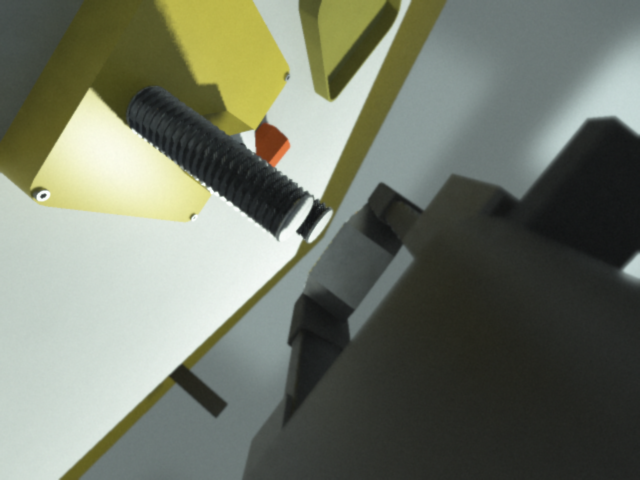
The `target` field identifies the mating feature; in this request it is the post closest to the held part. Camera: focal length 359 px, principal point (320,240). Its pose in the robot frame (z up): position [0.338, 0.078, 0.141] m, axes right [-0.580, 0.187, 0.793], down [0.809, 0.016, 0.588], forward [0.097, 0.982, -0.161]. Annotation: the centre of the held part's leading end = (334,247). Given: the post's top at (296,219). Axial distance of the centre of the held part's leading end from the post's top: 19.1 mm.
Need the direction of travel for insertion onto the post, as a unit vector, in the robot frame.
[0.00, 0.00, -1.00]
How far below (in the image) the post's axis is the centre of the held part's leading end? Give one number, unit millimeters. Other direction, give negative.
0
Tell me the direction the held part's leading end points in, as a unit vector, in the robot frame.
[0.00, 0.00, -1.00]
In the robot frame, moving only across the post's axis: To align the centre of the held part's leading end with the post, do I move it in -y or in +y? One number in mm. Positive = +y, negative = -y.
0
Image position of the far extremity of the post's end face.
(301,223)
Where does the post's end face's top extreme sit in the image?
(312,198)
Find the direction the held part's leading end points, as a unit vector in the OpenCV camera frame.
[-0.79, -0.59, 0.16]
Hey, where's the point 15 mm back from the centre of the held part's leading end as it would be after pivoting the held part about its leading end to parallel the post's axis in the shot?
(365,270)
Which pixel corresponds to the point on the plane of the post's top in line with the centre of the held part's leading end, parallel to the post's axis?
(296,219)
